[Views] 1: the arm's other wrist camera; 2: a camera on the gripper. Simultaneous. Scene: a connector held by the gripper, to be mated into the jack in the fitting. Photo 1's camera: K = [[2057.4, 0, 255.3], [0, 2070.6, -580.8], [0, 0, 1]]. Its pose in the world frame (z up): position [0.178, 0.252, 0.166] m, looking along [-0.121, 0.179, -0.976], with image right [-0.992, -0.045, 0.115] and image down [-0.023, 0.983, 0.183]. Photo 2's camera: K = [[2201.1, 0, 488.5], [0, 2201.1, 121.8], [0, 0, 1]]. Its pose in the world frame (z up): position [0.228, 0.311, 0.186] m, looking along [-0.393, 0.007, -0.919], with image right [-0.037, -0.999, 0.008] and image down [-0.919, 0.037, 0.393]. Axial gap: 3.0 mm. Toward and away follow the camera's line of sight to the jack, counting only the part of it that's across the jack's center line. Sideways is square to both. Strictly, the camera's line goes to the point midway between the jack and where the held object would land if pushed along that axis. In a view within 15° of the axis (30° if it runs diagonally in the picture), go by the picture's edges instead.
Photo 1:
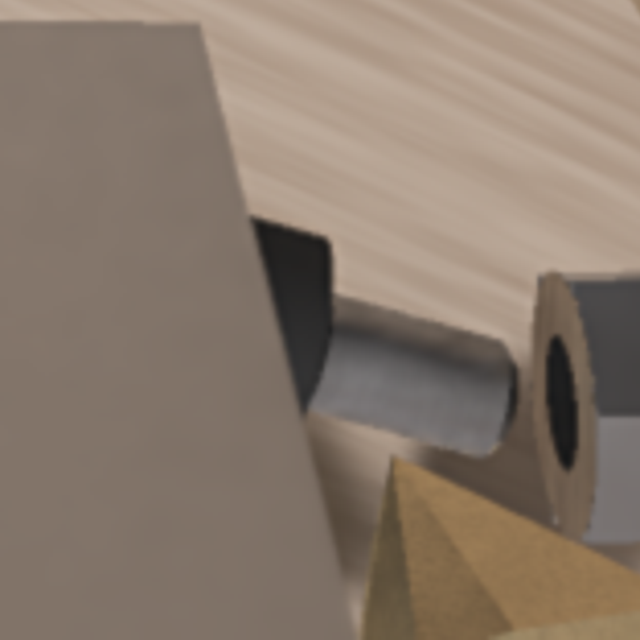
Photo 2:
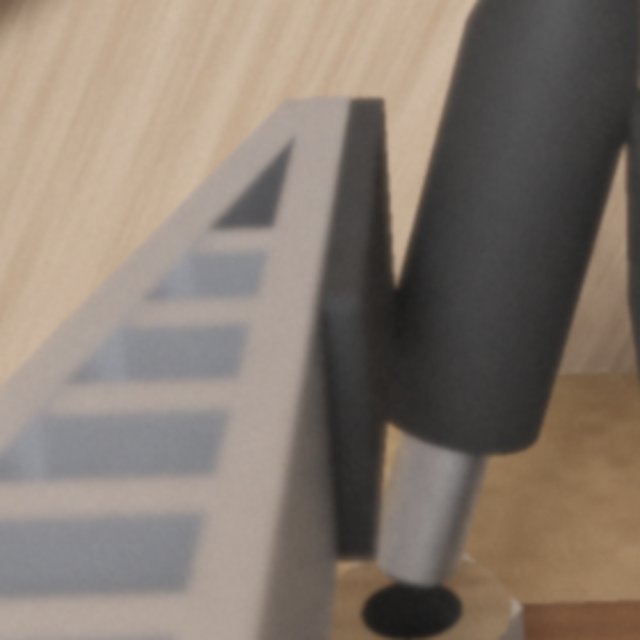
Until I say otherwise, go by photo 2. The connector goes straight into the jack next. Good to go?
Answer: No. Swing the connector's back end 16.5° left and 2.7° closer to the camera, pivoting on its tip. Then guide it straight in.
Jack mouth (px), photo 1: (562, 402)
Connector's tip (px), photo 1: (505, 402)
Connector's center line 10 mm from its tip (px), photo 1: (317, 349)
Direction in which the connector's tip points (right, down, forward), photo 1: [0.94, 0.31, 0.11]
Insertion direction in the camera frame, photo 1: [0.99, 0.02, 0.12]
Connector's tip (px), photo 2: (410, 569)
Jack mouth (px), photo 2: (411, 611)
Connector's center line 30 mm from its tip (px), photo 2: (536, 113)
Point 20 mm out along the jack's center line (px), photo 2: (394, 319)
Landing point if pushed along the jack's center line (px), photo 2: (413, 610)
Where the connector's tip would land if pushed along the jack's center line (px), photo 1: (562, 400)
